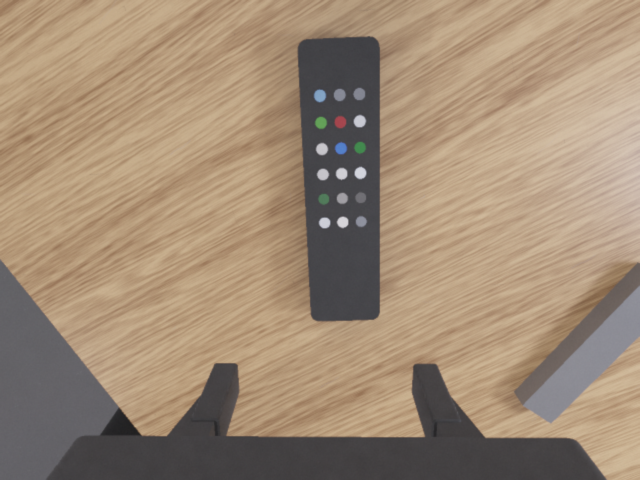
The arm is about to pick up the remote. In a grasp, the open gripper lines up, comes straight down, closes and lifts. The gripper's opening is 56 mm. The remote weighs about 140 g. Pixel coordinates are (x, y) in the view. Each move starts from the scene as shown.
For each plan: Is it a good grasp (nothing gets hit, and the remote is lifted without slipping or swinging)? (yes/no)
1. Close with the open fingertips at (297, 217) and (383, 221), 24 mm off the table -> no
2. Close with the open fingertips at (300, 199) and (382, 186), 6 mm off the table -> yes
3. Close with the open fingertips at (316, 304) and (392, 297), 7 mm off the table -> no
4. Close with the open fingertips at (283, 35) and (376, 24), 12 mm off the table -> no
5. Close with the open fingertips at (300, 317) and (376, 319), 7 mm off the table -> no
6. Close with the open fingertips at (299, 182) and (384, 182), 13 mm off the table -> yes
